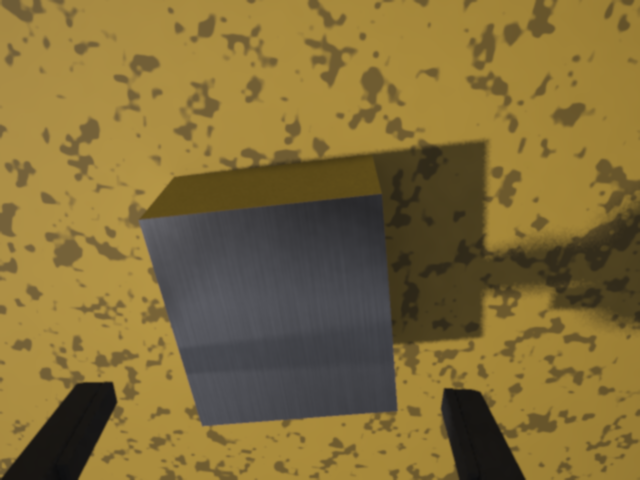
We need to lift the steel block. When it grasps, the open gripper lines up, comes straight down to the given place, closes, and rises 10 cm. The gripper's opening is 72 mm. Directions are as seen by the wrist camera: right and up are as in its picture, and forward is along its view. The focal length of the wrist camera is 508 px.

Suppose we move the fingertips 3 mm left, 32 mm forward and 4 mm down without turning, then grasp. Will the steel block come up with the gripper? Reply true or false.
false

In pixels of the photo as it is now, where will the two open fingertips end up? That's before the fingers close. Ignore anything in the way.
(151, 372) and (405, 377)

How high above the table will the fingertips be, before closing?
7 mm

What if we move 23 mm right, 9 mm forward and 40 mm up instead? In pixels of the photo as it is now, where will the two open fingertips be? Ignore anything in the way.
(226, 214) and (529, 218)

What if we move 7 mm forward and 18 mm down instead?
(128, 459) and (434, 466)

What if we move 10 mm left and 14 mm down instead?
(73, 455) and (398, 462)

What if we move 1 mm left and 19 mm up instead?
(111, 303) and (436, 309)
